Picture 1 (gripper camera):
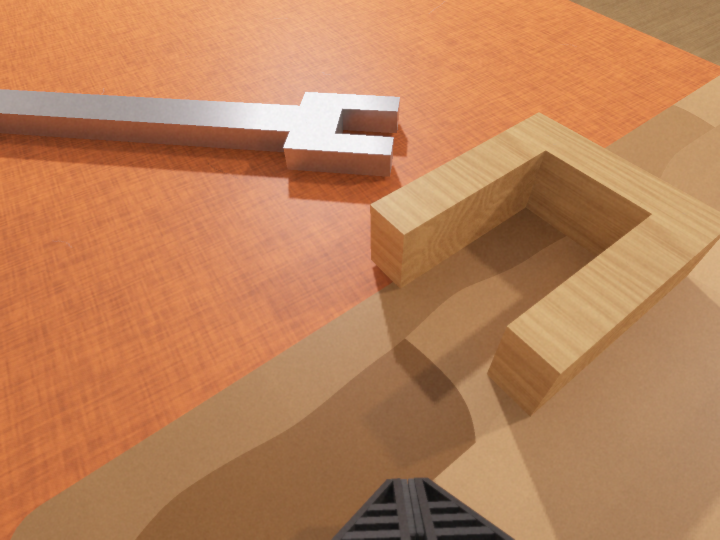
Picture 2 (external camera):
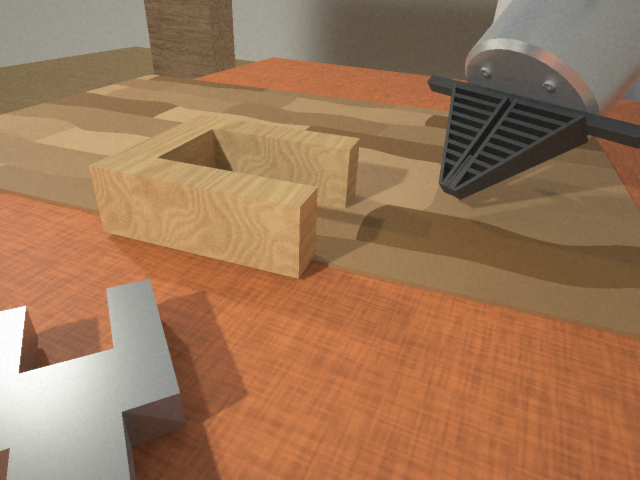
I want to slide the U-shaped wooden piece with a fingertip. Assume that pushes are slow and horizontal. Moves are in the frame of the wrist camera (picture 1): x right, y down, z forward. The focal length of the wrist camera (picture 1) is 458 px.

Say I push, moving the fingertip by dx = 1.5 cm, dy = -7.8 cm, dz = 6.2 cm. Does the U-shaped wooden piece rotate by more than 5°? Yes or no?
Yes
